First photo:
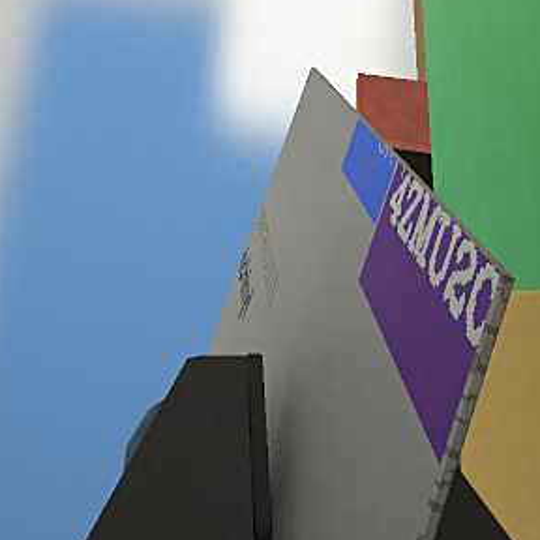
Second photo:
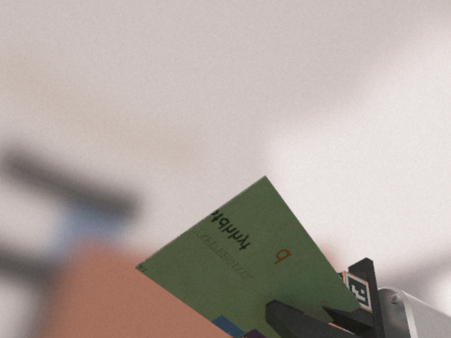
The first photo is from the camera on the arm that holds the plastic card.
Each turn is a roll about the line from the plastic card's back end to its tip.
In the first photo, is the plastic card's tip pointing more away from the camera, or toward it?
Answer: Away
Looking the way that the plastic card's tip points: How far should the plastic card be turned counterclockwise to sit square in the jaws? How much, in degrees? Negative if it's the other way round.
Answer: 21
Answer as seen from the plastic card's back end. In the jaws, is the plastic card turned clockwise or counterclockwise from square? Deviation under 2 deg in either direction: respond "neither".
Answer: Clockwise
